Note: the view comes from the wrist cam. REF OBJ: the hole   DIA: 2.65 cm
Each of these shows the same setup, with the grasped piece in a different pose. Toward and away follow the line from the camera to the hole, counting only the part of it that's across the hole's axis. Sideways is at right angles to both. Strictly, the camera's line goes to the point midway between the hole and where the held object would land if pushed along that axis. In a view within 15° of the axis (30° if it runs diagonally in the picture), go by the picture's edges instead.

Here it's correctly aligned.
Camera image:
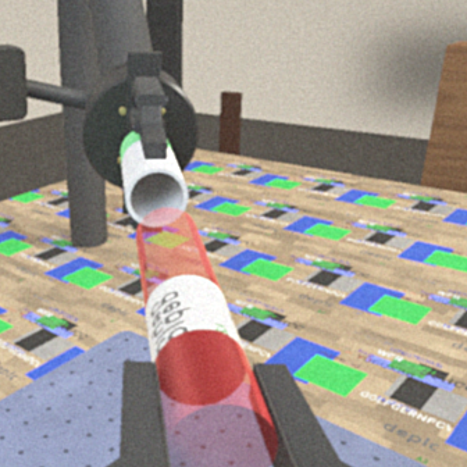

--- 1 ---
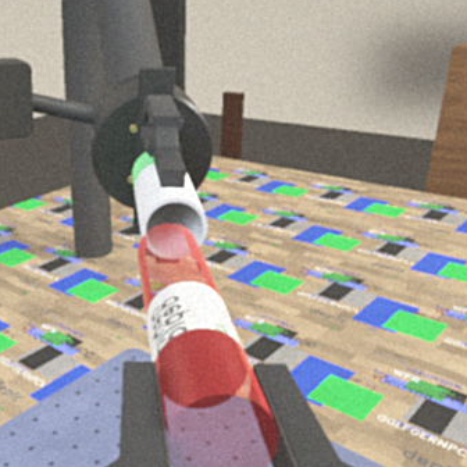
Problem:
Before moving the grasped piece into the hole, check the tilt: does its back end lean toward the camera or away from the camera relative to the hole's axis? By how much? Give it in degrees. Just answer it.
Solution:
Toward, 4°
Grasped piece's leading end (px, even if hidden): [167, 251]
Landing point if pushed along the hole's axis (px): [162, 229]

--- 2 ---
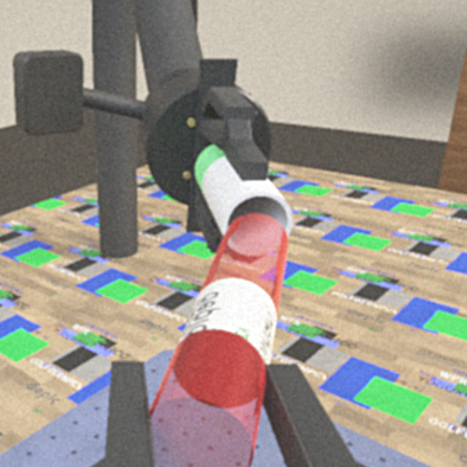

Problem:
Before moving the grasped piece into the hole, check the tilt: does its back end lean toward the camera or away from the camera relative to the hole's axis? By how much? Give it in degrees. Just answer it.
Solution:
Toward, 11°
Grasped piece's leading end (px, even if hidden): [255, 242]
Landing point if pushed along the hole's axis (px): [245, 224]

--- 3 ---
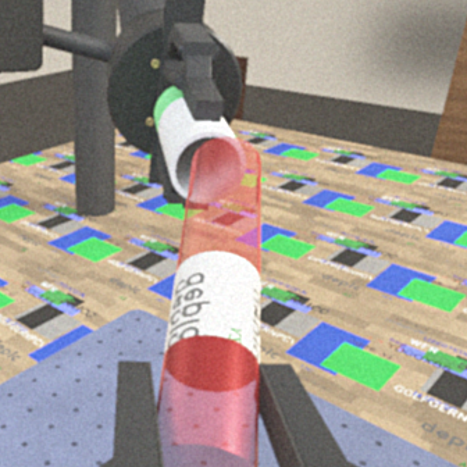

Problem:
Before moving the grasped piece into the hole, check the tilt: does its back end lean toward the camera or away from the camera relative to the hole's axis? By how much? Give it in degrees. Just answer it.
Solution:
Away, 9°

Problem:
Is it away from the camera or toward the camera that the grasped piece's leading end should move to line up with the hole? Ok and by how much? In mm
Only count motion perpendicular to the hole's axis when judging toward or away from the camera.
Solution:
Away, 2.7 mm
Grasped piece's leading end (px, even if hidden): [226, 164]
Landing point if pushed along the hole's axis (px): [221, 154]

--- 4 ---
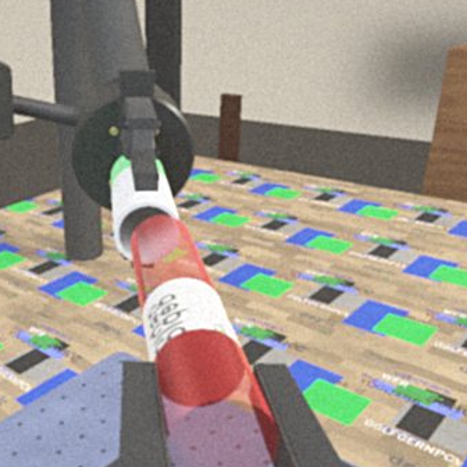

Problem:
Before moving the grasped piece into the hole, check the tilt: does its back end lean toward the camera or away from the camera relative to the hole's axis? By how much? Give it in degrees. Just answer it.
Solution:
Toward, 2°

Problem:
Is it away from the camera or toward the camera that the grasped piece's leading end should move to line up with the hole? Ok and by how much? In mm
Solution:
Away, 2.4 mm
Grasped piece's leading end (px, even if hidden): [160, 243]
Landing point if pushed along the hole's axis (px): [156, 226]

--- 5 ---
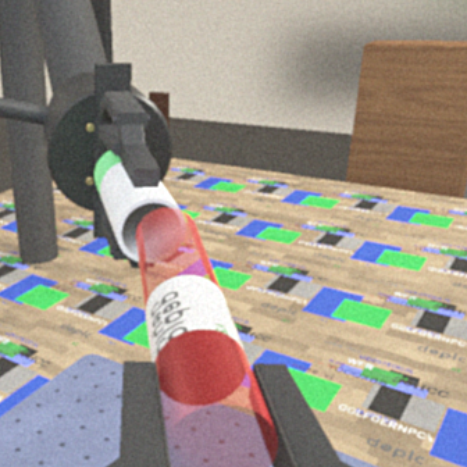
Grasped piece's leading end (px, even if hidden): [166, 235]
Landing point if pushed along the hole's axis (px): [161, 226]

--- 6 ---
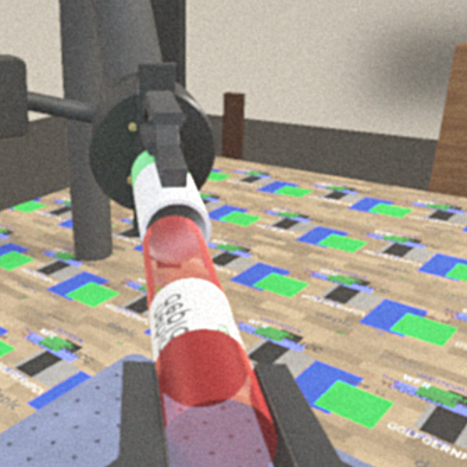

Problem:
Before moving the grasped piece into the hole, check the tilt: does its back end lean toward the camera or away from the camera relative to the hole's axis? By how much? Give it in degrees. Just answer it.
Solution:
Toward, 3°

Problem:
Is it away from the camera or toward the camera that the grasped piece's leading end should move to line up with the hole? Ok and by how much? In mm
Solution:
Toward, 1.0 mm
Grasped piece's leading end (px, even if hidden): [172, 244]
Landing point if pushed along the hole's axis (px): [170, 235]

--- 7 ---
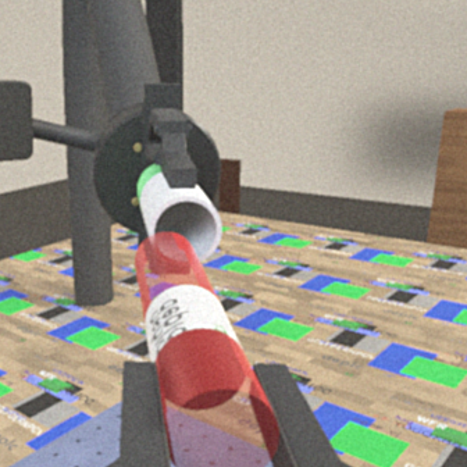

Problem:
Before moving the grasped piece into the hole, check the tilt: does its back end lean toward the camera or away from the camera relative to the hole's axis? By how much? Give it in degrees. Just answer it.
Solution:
0°

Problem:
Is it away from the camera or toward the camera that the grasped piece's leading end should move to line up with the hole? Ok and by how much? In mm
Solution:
Toward, 8.2 mm
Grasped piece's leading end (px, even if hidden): [164, 260]
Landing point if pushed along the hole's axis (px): [164, 259]
